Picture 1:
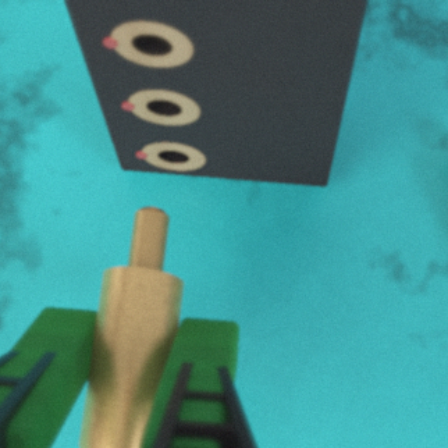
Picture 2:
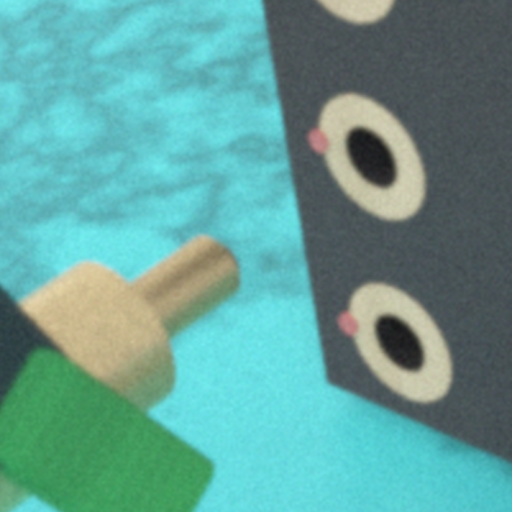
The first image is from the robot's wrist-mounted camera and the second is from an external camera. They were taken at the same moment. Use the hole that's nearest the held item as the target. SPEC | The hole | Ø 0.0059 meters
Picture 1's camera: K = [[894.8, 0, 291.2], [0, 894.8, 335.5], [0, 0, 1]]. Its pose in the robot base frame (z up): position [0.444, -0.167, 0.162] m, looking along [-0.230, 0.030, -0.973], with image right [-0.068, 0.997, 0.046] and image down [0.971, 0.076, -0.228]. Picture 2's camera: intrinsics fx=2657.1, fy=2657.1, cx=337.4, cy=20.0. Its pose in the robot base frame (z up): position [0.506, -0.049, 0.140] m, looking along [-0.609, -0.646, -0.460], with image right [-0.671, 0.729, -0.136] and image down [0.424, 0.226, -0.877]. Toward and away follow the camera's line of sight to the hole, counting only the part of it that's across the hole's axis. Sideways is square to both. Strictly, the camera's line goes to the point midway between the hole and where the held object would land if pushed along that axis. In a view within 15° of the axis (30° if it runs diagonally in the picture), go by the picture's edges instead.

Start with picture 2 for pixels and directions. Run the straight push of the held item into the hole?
Not yet. Swing the held item's tail end 2° to the near side, pivoting on its leading end. Then slide it straight in.
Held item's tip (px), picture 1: (153, 210)
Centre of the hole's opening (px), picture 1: (164, 108)
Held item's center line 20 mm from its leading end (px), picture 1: (136, 335)
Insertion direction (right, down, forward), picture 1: [0.07, -0.97, 0.23]
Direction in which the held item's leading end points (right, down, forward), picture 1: [0.09, -0.97, 0.20]
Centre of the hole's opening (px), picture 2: (371, 157)
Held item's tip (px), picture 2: (223, 260)
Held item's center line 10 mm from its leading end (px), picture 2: (129, 325)
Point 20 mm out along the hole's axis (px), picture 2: (200, 274)
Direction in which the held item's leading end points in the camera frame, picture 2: [0.69, -0.44, 0.58]
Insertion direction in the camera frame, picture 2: [0.67, -0.42, 0.61]
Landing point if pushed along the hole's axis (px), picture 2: (371, 158)
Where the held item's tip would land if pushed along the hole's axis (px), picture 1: (164, 108)
